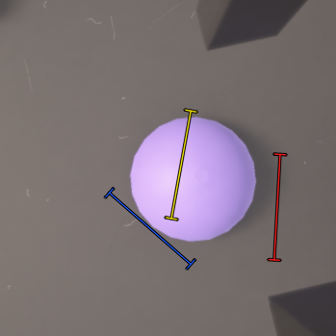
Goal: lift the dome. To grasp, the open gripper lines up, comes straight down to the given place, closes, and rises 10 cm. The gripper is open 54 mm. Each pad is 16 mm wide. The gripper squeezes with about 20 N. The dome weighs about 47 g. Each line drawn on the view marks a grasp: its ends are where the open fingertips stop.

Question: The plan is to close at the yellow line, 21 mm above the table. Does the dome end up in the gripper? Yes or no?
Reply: No
